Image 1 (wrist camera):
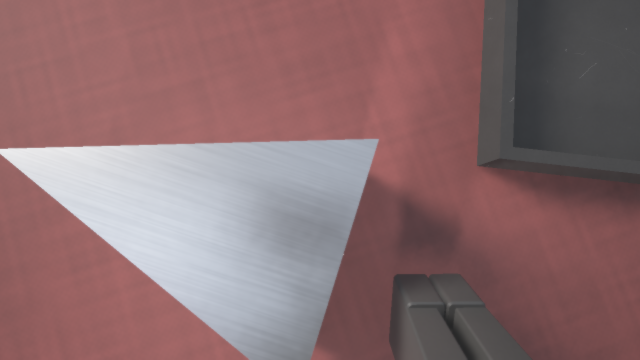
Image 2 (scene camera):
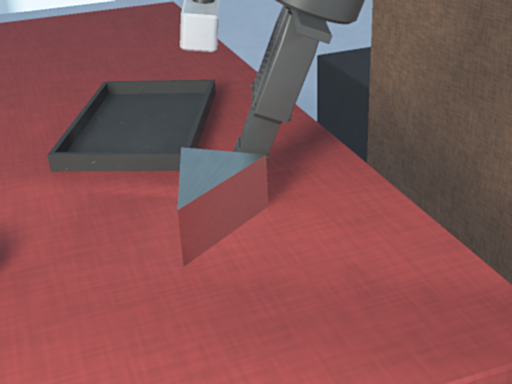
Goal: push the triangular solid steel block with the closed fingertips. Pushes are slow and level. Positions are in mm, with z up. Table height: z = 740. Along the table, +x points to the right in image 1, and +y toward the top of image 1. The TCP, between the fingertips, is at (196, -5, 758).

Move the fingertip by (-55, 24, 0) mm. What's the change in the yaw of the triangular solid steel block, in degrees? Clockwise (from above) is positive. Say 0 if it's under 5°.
0

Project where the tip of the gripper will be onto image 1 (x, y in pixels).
(249, 229)

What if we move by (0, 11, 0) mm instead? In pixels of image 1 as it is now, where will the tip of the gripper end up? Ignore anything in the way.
(422, 271)
